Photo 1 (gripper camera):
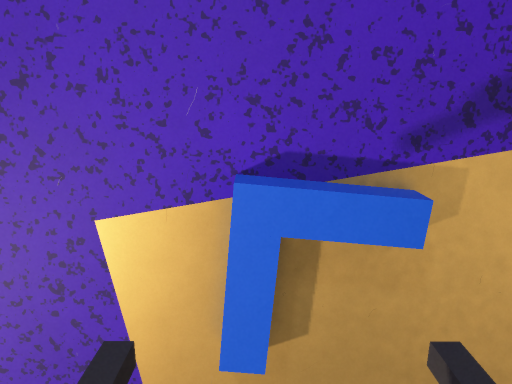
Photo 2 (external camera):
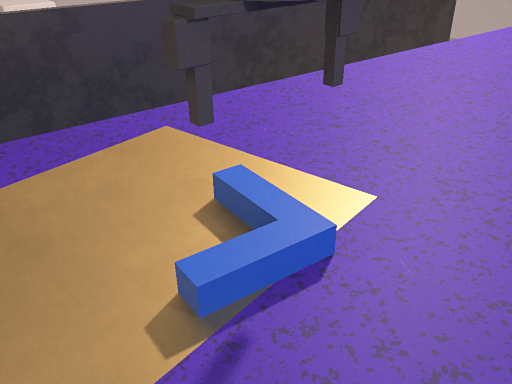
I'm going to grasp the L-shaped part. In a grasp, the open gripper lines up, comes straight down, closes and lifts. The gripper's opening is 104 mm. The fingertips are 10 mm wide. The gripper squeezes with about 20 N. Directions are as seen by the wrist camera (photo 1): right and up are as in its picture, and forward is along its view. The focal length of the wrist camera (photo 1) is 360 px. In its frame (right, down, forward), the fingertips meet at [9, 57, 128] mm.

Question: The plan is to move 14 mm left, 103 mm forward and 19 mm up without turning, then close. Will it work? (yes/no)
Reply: yes
